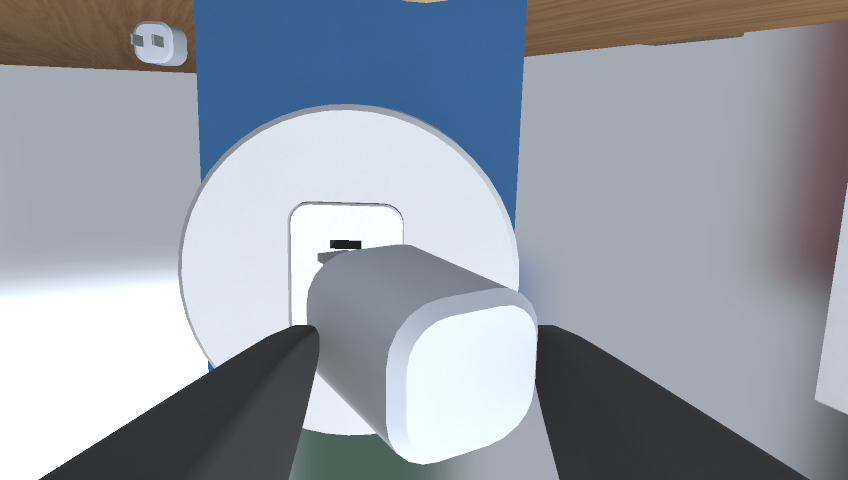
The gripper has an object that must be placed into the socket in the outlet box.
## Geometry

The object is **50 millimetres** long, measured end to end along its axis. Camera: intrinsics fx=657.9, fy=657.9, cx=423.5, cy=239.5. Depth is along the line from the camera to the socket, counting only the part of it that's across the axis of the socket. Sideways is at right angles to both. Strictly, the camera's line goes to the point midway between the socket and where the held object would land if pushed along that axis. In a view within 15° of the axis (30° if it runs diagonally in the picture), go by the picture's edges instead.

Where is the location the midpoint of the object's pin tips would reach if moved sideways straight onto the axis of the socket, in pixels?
[340, 285]
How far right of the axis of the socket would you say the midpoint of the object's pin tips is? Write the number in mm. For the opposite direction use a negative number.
-1.4
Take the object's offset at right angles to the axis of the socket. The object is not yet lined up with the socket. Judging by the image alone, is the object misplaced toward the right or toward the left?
Toward the left
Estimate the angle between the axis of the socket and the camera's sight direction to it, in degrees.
15.7°
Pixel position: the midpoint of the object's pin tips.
[332, 285]
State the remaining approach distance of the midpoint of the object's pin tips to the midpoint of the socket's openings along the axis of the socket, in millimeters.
9.7 mm
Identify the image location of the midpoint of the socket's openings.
[345, 273]
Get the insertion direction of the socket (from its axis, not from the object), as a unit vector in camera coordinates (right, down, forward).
[0.00, -0.20, 0.98]
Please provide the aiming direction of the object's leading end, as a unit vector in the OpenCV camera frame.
[-0.51, -0.21, 0.83]
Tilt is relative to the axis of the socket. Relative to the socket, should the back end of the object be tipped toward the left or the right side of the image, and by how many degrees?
Toward the left side, 28.5 degrees
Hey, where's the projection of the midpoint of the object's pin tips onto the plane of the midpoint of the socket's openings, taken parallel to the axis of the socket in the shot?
[338, 273]
